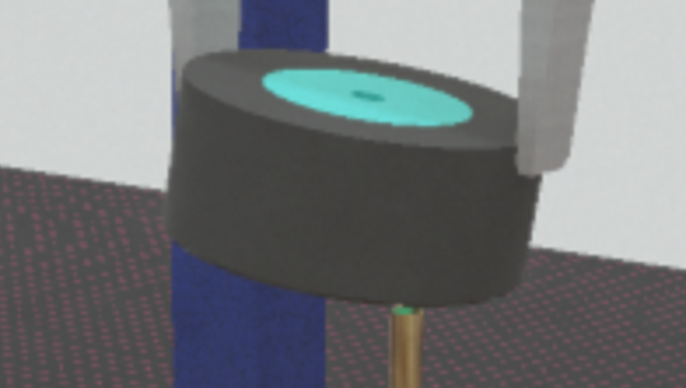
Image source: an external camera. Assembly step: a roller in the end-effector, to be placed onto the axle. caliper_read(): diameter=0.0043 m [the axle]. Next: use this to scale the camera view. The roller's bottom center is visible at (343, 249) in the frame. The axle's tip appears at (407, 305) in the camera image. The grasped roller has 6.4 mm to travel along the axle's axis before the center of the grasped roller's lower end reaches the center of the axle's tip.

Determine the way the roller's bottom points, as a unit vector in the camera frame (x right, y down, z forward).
[-0.17, 0.95, 0.28]

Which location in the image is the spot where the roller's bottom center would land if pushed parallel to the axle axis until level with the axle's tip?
(343, 295)

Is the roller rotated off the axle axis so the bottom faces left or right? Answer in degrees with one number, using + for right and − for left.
-8

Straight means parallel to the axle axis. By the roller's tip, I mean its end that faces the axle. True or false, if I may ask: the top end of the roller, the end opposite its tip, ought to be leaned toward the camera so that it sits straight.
False

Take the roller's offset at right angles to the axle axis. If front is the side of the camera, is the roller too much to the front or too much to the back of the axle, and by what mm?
Too much to the back, 6.0 mm.

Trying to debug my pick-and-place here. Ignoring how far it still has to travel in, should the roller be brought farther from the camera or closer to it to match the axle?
Closer
